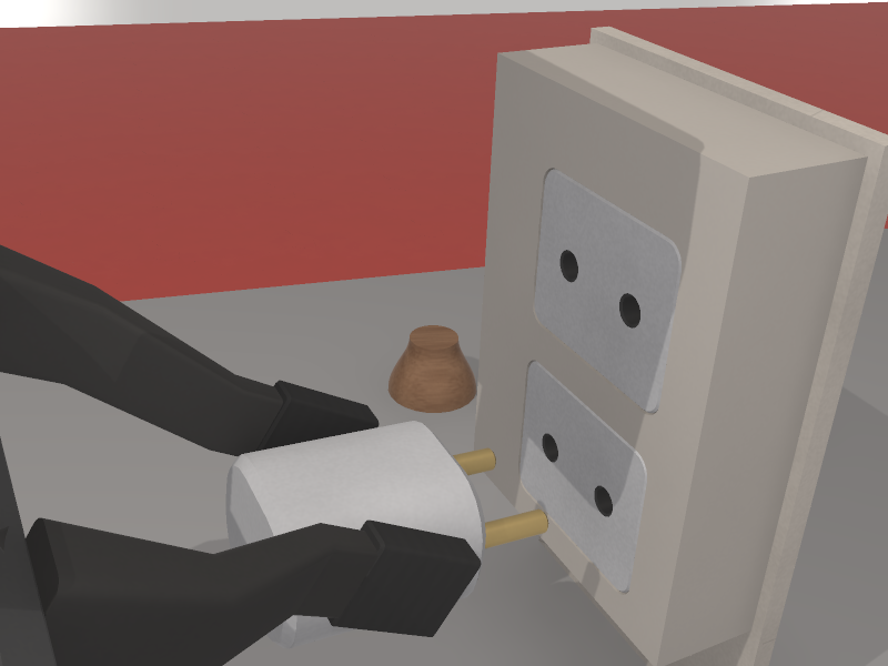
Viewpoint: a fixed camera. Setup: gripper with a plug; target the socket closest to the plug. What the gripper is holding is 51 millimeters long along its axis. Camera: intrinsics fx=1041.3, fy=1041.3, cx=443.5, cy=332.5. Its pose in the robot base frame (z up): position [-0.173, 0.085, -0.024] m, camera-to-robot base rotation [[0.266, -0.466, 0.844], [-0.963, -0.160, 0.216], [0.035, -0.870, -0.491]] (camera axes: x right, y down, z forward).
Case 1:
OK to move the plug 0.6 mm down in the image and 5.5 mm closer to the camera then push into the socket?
Not yet. That move goes the wrong way. Tilt the plug's back end 3 degrees down in the image and 3 degrees farther from the camera, pivoting on its tip. Roll it 3 degrees counterclockwise, as seen from its back end. Move the plug 0.6 mm down in the image and 5.5 mm farther from the camera. Then guide it straight in.

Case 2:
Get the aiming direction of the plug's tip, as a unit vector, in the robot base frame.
[0.68, -0.73, -0.07]

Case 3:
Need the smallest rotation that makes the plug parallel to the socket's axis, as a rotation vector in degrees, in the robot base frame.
[-3, -3, 0]

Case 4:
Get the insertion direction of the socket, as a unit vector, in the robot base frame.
[0.68, -0.74, 0.00]

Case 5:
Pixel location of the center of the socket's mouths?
(575, 473)

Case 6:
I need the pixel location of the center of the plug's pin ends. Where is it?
(516, 488)

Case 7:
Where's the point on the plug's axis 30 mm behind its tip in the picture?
(369, 523)

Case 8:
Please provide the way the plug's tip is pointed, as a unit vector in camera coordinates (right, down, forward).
[0.88, -0.14, 0.45]

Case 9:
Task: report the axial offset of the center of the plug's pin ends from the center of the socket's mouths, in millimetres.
16.0 mm

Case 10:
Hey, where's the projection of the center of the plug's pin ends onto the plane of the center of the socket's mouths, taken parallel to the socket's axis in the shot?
(588, 466)

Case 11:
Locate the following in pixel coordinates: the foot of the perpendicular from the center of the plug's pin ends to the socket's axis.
(505, 494)
